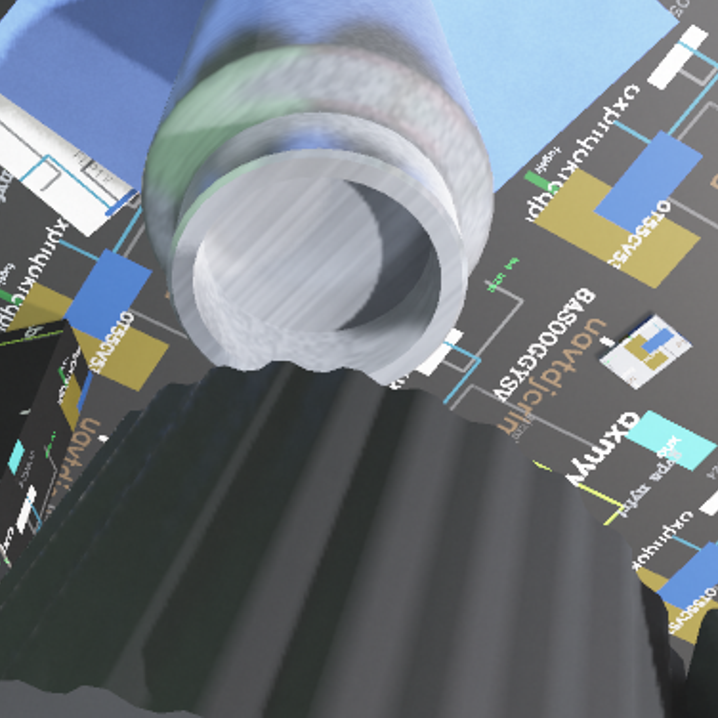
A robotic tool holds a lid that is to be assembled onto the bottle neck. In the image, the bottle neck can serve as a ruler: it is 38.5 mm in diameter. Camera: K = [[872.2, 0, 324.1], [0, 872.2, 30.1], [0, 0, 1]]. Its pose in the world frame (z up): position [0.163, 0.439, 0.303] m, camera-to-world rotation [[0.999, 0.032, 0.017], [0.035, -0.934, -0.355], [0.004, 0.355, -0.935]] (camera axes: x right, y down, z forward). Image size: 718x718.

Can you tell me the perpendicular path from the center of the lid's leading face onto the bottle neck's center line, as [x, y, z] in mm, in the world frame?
[-2.6, -6.7, 0.0]

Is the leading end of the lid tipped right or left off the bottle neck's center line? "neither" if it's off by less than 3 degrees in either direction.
right

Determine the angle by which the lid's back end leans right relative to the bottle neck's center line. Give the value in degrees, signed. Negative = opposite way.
-19

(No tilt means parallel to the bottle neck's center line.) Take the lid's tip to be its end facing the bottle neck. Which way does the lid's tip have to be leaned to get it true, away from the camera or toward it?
Toward

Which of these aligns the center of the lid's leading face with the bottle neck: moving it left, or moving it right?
left

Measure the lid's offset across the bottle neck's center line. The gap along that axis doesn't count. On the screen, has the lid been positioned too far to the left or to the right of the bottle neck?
It has been positioned too far to the right.

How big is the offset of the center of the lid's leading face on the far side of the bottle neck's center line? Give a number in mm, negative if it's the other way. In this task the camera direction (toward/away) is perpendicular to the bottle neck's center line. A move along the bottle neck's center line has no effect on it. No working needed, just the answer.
-6.6

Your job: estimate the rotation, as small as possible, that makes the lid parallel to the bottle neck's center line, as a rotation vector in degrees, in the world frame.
[2, 19, 0]
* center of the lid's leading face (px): [354, 624]
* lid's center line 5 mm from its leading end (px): [332, 691]
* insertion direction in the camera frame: [0.00, -0.36, 0.93]
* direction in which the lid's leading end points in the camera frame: [0.32, -0.30, 0.90]
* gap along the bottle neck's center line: 48.1 mm
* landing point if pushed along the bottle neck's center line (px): [340, 241]
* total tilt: 19 degrees
